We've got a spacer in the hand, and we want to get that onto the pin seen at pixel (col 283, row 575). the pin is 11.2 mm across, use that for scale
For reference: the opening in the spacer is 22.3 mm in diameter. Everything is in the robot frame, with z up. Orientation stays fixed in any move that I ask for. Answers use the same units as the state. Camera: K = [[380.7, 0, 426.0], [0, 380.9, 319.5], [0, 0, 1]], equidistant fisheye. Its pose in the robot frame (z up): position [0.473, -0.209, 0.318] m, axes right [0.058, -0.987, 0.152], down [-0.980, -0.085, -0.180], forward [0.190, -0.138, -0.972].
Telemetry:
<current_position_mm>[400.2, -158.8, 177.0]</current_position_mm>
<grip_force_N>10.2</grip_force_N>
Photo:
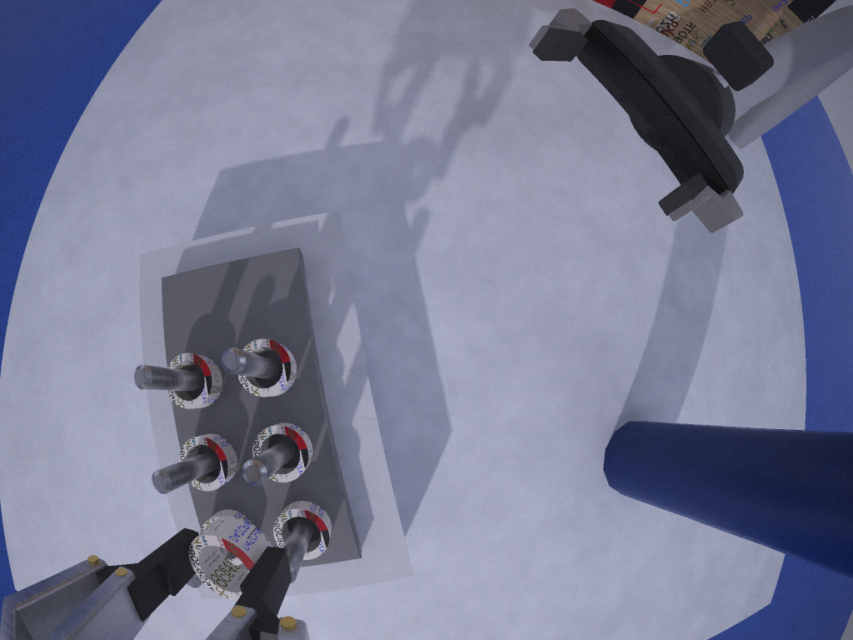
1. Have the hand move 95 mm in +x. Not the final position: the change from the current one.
[95.0, 0.0, 0.0]

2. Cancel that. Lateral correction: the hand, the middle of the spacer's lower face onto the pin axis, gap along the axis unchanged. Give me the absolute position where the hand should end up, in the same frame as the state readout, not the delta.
[387.0, -175.3, 177.0]
